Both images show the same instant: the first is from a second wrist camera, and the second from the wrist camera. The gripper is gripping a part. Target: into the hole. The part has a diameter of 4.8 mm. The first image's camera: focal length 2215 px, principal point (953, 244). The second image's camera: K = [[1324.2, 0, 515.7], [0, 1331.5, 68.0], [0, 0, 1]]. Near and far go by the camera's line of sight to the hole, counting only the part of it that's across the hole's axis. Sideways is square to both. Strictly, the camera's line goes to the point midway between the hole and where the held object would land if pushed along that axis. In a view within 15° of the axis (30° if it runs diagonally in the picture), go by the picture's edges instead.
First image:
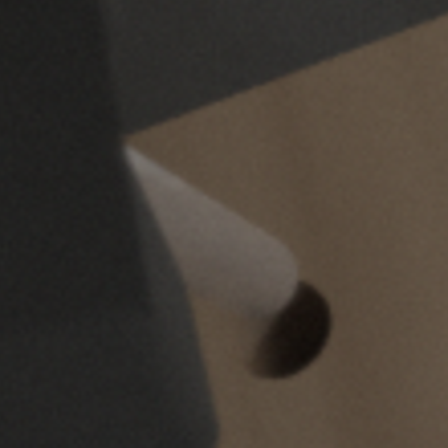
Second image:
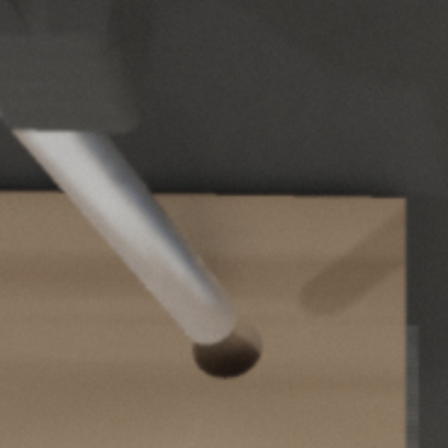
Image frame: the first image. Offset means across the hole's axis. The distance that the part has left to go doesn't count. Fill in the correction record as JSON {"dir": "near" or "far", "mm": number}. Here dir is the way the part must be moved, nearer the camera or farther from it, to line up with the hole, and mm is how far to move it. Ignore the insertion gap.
{"dir": "far", "mm": 1.5}

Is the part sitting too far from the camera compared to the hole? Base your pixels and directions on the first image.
No

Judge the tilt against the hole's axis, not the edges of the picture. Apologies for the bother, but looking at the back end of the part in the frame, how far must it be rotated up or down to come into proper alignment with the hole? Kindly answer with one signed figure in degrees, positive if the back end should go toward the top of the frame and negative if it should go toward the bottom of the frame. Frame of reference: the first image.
+4°

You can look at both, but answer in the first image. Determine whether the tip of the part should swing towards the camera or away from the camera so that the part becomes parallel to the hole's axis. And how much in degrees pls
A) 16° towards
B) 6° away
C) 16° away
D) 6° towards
A

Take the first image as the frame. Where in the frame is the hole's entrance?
(280, 328)

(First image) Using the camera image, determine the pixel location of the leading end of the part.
(256, 277)

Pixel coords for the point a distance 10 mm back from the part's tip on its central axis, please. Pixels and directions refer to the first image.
(206, 250)

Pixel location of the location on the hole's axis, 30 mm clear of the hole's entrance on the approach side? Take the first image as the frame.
(27, 116)

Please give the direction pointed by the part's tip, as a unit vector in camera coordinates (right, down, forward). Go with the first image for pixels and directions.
[-0.05, 0.16, 0.99]

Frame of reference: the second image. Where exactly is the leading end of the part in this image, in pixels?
(213, 320)

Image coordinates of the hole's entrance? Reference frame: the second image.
(227, 347)

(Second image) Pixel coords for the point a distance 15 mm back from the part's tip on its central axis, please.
(147, 239)

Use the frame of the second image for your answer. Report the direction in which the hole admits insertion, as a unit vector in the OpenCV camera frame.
[-0.10, 0.66, 0.75]

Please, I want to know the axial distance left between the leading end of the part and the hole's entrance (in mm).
8.1

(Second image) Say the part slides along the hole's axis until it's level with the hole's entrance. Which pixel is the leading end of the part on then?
(219, 366)

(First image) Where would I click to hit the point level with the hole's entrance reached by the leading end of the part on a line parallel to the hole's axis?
(312, 326)

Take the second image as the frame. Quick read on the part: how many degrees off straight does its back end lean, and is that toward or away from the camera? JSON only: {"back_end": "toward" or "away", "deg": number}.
{"back_end": "toward", "deg": 2}

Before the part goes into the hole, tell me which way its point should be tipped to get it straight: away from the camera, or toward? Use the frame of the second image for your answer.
Toward

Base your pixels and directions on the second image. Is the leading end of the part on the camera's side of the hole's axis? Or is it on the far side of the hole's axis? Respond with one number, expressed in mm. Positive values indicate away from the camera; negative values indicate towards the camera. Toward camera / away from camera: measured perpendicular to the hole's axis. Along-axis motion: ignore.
-1.8

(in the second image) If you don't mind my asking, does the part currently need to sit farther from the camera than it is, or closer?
farther
